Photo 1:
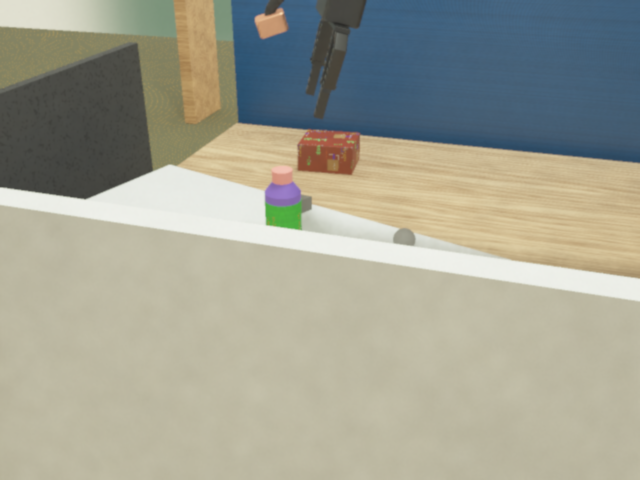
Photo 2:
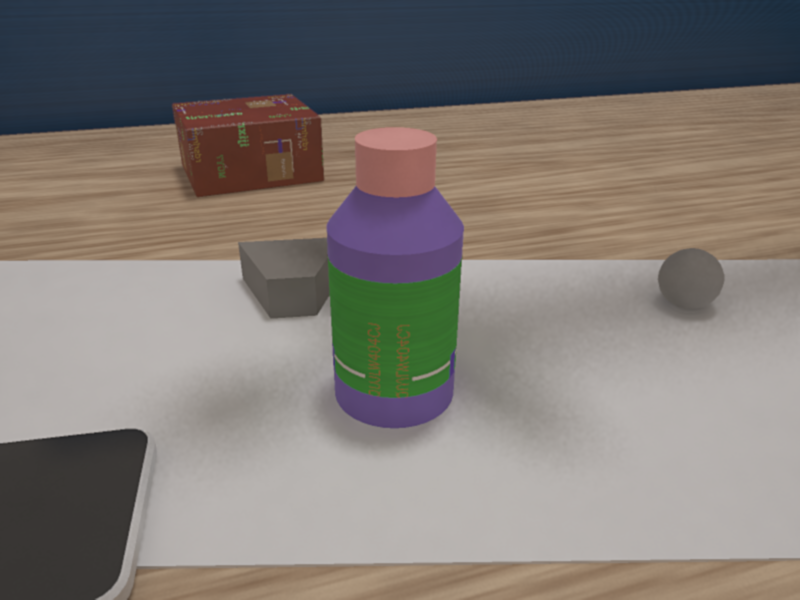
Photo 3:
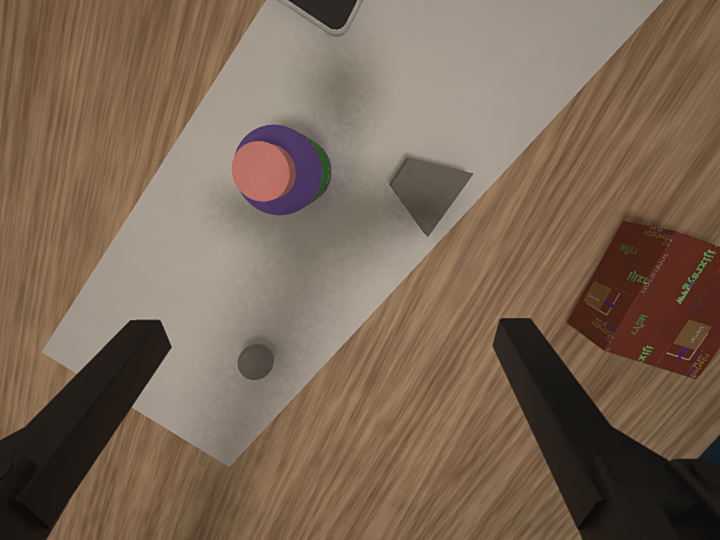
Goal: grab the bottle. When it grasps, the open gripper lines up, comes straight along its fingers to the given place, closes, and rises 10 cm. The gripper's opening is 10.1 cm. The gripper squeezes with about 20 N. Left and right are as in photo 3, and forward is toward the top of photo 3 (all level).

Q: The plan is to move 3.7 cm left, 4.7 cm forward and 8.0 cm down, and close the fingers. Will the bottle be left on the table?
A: No.

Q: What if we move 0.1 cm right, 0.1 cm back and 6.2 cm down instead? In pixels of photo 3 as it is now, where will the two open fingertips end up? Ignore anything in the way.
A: (240, 276) and (448, 275)
